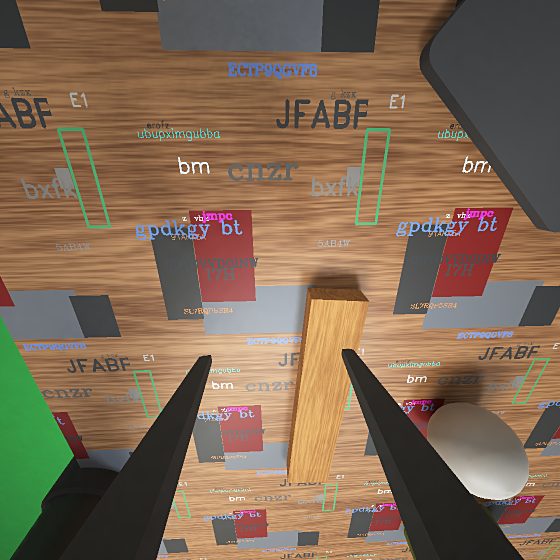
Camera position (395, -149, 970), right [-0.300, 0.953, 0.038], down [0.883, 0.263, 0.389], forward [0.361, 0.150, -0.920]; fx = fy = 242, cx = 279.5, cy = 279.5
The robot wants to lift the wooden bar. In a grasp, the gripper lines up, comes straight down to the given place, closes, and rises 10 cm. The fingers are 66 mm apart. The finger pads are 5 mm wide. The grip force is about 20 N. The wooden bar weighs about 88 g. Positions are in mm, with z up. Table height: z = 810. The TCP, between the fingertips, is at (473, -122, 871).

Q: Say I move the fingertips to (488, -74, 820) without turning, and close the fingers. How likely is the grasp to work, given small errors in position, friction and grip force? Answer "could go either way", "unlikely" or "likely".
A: likely

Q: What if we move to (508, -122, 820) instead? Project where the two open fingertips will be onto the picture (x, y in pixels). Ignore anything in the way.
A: (217, 347) and (304, 343)

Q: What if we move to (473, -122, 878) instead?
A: (208, 366) and (345, 360)

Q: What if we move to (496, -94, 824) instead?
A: (258, 345) and (347, 341)

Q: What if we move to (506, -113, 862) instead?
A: (219, 394) and (329, 388)

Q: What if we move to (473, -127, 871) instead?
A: (203, 356) and (333, 350)

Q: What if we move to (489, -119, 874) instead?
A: (211, 386) and (336, 380)

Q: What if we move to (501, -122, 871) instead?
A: (201, 397) and (321, 391)

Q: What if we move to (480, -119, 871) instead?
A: (214, 370) and (341, 364)
